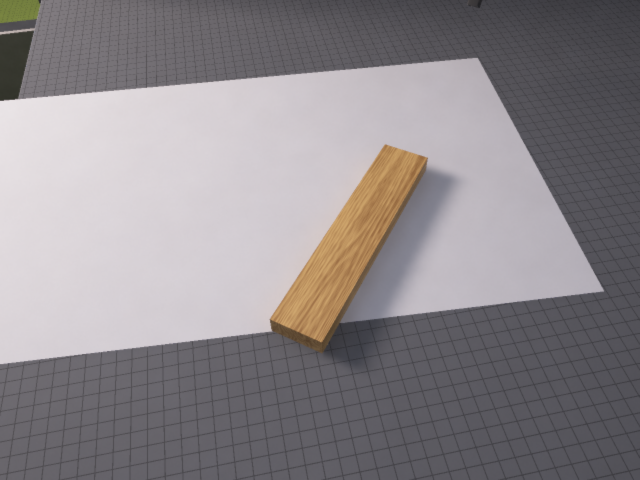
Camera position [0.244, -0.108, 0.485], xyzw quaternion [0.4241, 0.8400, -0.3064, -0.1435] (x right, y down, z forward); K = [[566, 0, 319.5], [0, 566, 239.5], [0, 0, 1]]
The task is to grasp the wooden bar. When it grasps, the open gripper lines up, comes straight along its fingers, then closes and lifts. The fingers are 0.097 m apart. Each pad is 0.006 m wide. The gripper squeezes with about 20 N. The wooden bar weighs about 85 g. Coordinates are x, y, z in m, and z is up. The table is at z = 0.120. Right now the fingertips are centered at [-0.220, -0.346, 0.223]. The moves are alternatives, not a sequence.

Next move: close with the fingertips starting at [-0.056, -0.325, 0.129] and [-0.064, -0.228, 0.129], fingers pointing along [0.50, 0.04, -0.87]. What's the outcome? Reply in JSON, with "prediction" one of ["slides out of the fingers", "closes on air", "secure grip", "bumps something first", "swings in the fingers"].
{"prediction": "secure grip"}

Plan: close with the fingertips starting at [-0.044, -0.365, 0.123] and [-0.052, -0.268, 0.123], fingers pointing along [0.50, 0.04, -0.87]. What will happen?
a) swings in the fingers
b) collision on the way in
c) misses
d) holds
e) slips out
b

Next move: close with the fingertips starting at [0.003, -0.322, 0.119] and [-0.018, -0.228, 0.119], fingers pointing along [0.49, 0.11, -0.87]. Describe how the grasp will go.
A finger hits the table on the way in.

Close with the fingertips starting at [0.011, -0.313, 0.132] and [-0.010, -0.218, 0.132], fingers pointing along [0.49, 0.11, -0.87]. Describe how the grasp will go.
It's held firmly, and lifts cleanly.

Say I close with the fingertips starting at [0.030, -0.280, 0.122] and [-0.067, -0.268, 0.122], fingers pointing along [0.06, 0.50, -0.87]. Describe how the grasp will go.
A finger hits the wooden bar on the way in.

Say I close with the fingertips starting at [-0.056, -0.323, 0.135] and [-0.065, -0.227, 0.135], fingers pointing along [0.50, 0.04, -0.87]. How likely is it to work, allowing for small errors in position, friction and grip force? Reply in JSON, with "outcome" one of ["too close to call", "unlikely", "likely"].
{"outcome": "too close to call"}

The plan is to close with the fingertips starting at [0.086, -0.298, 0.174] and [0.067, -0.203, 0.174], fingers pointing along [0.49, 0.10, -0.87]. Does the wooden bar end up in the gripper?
No.

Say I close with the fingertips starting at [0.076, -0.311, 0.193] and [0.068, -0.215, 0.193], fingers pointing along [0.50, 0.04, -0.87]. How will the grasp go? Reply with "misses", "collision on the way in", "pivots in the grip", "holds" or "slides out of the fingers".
misses
